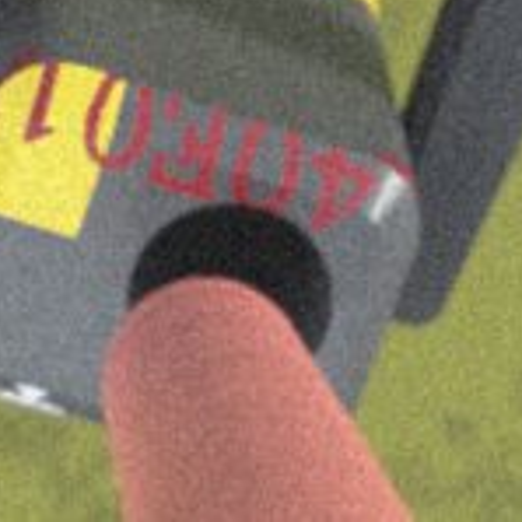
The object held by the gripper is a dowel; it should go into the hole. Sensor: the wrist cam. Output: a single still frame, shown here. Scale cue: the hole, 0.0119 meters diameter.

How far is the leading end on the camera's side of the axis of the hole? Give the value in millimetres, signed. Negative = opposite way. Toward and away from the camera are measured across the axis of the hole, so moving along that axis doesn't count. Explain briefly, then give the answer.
Leading end at (204, 382), hole at (230, 300)
Gap along the axis ≈ 9.5 mm
Pushed straight in, it lands at (202, 303)
Its miss has a component of 1.9 px away from the camera
Scale that way ≈ 16.31 px/mm
Offset = 1.9 / 16.31 = 0.1 mm
Final answer: -0.1
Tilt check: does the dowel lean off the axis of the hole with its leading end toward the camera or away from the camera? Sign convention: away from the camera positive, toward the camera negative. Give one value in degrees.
17
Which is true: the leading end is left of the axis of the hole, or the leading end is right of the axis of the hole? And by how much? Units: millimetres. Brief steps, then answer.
Leading end at (204, 382), hole at (230, 300)
Gap along the axis ≈ 9.5 mm
Pushed straight in, it lands at (202, 303)
Its miss has a component of 27.2 px left
Scale that way ≈ 17.46 px/mm
Offset = 27.2 / 17.46 = 1.6 mm
Final answer: left, 1.6 mm
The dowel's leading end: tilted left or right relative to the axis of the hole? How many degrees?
left, 4°
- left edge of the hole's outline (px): (126, 304)
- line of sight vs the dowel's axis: 11°
